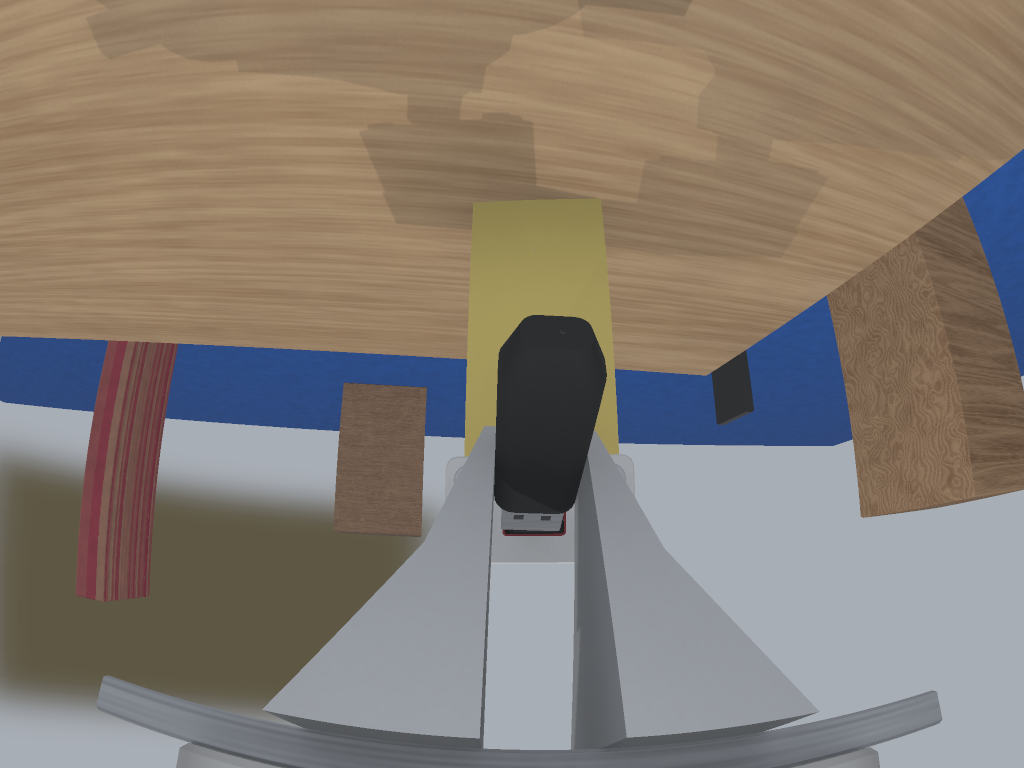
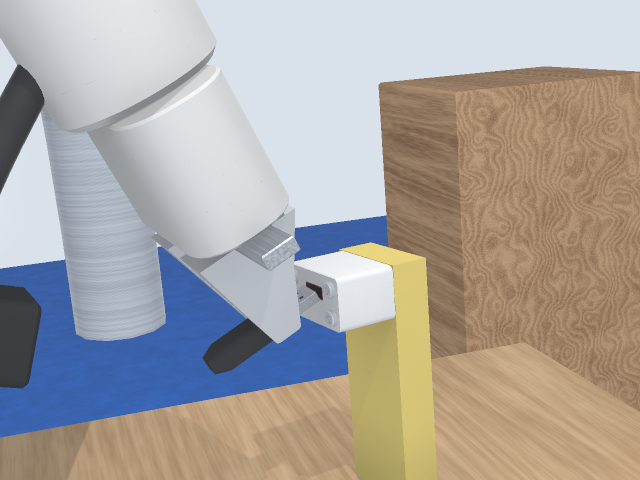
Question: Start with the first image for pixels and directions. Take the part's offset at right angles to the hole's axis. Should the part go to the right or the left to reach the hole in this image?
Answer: The right

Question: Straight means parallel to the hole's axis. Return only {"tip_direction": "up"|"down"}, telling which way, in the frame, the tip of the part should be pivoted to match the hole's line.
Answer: {"tip_direction": "up"}

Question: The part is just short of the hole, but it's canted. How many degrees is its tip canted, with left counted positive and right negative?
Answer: +6.1°

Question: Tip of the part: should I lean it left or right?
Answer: Right.

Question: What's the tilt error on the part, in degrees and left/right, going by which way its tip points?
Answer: 6.1° left
